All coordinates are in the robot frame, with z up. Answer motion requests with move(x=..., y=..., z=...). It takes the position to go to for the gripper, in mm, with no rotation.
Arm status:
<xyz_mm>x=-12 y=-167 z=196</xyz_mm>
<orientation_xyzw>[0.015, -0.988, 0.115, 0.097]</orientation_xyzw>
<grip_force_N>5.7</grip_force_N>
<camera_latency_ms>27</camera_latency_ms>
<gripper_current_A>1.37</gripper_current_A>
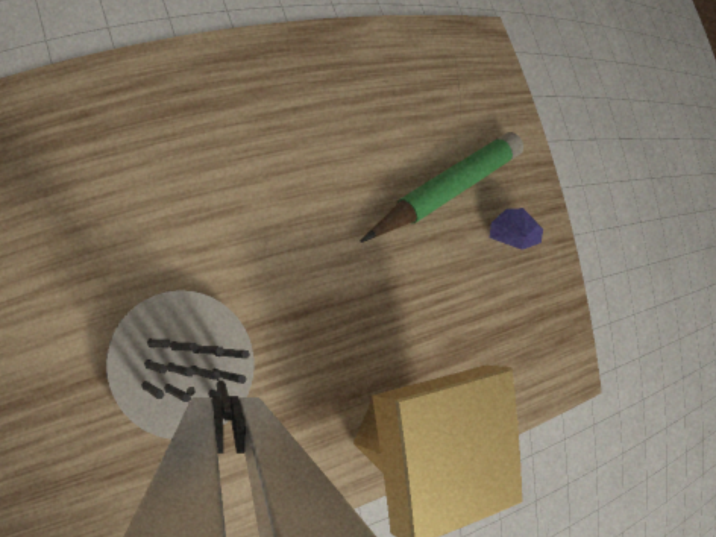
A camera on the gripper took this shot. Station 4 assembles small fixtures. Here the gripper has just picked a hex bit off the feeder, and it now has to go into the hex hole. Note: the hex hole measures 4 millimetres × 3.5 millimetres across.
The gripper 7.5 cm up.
move(x=-12, y=-167, z=271)
